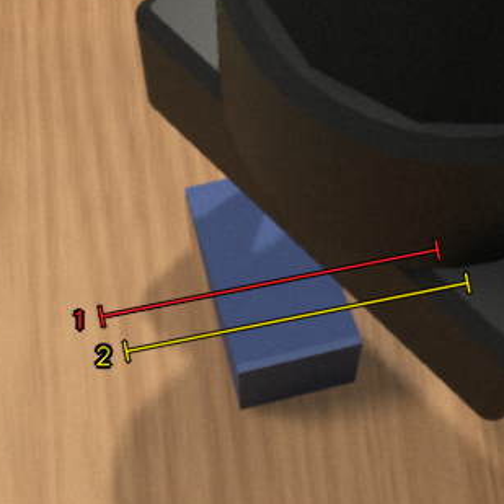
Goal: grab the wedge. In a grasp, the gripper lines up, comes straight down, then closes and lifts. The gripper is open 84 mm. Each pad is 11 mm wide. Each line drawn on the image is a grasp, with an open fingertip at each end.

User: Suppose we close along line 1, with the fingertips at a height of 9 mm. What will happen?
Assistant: It's held firmly, and lifts cleanly.
